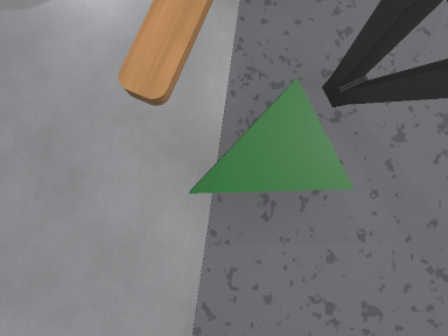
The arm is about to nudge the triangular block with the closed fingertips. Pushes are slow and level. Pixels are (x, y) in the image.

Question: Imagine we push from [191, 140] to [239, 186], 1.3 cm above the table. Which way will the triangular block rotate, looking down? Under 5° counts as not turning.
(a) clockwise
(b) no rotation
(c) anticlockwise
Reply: c
